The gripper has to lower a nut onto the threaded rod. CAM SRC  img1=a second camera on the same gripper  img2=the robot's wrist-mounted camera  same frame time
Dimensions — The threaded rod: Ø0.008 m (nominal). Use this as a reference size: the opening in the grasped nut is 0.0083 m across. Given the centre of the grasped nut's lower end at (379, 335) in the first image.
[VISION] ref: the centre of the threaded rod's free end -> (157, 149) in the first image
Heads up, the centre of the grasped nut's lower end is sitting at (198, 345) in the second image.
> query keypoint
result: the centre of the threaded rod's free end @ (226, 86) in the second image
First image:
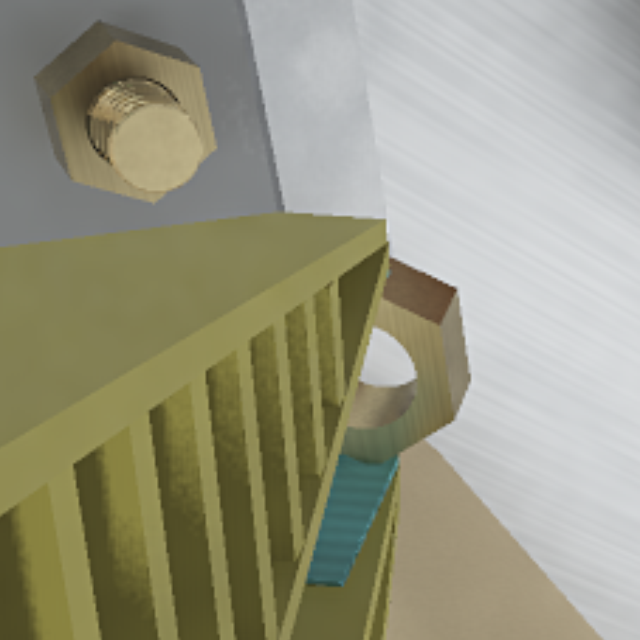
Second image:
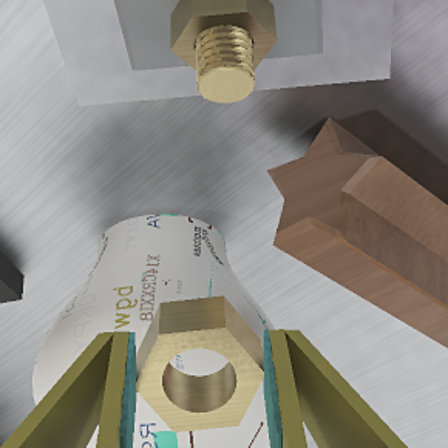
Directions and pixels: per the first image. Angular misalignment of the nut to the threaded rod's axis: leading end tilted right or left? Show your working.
Leading end at (379, 335)
10 mm back along its center line: (346, 396)
If it were straight, that would be at (429, 390)
The difference has a component of 76.5 px left
At about 14.11 px/mm, that's 76.5 / 14.11 = 5.4 mm
Its back end leans asin(5.4 / 10) = 33° that way, so its leading end points right
Answer: Right

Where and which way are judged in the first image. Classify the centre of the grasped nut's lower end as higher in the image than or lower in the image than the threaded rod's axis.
Lower

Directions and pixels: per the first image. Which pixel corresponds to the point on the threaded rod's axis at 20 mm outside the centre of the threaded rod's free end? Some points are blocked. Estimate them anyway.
(226, 231)

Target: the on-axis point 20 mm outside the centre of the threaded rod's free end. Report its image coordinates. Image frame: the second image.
(233, 218)

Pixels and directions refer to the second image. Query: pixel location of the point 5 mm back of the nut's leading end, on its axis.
(199, 371)

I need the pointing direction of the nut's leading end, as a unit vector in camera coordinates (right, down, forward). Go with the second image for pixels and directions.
[0.01, -0.29, 0.96]

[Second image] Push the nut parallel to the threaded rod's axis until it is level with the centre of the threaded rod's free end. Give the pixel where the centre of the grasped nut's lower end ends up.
(192, 118)

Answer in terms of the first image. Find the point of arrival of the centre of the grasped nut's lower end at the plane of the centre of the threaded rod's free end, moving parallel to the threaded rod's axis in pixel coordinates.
(246, 191)

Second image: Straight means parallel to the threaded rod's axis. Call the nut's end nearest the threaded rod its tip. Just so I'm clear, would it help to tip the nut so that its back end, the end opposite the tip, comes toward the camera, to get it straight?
No

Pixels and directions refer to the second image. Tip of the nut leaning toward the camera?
No

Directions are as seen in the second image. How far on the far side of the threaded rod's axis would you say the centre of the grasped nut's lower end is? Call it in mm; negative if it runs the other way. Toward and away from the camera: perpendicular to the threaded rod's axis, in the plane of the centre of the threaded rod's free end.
7.0
